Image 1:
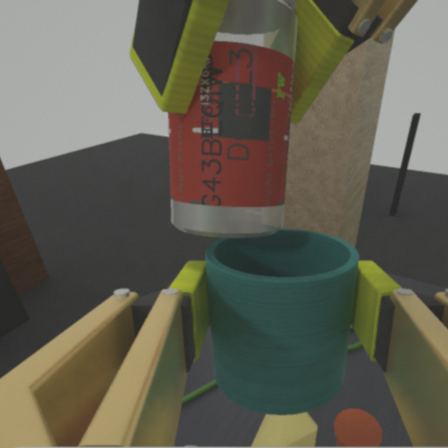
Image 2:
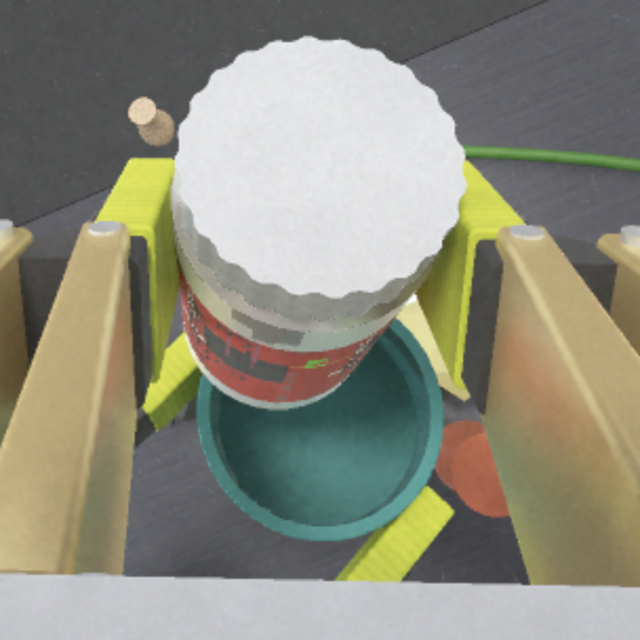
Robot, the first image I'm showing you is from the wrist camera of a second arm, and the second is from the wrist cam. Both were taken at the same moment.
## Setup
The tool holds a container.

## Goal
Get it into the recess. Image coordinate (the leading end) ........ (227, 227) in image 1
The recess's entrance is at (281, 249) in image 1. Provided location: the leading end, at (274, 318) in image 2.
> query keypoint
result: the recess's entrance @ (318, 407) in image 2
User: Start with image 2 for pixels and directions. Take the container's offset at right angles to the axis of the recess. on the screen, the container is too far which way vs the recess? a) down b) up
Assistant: b
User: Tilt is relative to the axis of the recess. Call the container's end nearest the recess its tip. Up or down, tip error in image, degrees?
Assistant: Down 2°
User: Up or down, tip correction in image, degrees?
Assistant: Up 2°
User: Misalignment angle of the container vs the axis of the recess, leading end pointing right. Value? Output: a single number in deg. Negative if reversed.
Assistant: -6
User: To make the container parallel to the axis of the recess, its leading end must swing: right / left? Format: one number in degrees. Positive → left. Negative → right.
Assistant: -6
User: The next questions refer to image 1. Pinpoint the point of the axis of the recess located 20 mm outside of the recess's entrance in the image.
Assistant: (282, 199)
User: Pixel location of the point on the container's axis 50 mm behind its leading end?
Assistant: (231, 91)
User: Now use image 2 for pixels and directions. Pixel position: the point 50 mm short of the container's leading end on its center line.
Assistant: (295, 246)
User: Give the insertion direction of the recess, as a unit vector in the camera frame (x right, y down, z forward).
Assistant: [0.08, 0.37, 0.93]
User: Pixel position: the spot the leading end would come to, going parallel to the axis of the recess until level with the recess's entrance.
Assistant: (275, 324)
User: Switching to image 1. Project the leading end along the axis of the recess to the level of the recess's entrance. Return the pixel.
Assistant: (228, 243)
